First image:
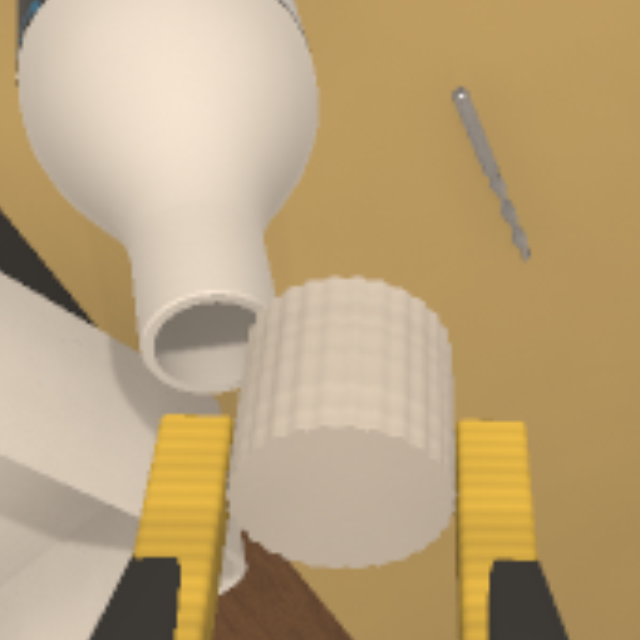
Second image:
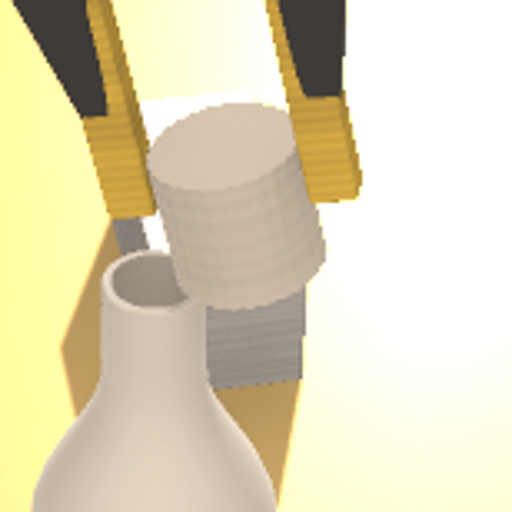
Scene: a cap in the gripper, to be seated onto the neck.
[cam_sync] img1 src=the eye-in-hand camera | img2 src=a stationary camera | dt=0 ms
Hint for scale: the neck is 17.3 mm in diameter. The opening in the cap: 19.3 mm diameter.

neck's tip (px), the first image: (213, 345)
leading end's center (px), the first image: (350, 354)
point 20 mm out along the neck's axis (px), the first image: (233, 469)
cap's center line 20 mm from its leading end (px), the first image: (343, 480)
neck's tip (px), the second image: (154, 280)
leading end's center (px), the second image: (251, 262)
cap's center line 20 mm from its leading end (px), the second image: (227, 161)
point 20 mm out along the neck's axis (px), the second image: (154, 181)
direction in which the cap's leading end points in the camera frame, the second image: [0.18, 0.82, 0.54]
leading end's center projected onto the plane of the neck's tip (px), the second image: (251, 288)
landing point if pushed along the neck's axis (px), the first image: (342, 324)
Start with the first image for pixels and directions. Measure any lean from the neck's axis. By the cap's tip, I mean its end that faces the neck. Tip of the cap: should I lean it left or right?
Left.
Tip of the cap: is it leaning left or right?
Right.
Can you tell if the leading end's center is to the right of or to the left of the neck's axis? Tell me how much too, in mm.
right, 15.9 mm
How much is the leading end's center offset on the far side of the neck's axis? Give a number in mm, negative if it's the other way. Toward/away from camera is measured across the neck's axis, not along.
0.7
